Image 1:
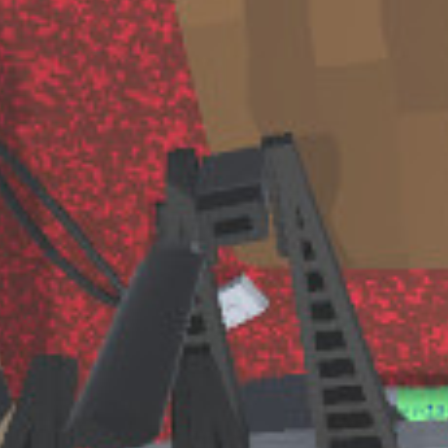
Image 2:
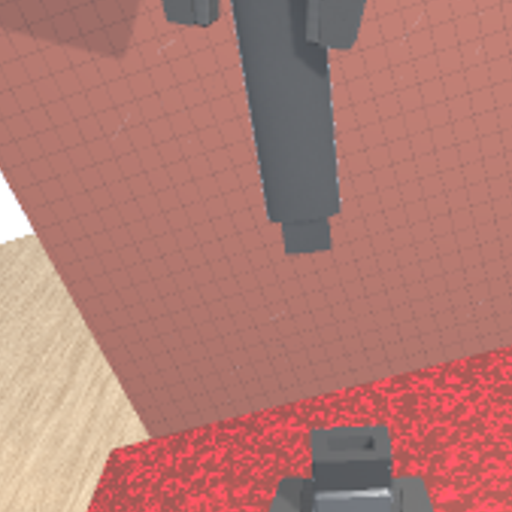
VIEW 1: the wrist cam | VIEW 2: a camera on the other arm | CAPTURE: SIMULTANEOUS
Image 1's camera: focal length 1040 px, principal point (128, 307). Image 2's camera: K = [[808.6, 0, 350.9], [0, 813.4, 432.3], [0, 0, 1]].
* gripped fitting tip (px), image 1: (176, 248)
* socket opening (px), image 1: (232, 226)
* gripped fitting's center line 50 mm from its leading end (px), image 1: (111, 432)
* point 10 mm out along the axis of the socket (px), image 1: (231, 254)
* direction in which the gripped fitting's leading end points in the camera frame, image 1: [0.21, -0.53, 0.82]
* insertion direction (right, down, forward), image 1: [0.10, -0.61, 0.79]
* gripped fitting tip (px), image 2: (308, 249)
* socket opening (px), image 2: (350, 443)
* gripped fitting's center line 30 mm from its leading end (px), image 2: (283, 44)
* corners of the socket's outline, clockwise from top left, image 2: (327, 437), (372, 435), (374, 448), (328, 451)
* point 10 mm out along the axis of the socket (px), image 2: (350, 393)
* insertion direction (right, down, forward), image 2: [0.01, 0.80, 0.60]
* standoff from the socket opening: 28 mm
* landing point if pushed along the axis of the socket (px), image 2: (314, 393)
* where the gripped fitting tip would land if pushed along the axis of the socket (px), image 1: (186, 166)
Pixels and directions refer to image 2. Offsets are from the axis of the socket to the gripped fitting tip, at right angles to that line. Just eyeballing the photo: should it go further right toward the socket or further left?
It should go further right.
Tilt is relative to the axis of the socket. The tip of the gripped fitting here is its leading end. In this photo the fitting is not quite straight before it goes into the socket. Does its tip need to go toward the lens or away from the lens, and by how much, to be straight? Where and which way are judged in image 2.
Away from the lens, 6°
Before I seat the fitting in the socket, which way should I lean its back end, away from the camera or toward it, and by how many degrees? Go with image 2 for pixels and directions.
Toward the camera, by 6 degrees.
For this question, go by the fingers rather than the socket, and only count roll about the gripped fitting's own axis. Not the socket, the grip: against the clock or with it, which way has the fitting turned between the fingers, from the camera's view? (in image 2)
against
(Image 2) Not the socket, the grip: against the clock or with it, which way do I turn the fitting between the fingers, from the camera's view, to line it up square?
with
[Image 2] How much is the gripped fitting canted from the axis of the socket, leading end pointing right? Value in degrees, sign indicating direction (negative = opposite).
5
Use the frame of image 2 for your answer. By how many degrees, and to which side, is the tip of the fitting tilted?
5° to the right
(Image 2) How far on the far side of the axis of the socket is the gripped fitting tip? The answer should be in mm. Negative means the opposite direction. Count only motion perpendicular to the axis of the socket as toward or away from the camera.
15
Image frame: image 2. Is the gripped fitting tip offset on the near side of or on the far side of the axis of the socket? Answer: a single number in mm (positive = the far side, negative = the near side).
15
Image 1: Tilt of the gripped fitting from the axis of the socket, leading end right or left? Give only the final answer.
right
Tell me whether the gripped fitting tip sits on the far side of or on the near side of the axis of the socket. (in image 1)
near side
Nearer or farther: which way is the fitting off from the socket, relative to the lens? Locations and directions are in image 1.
Nearer
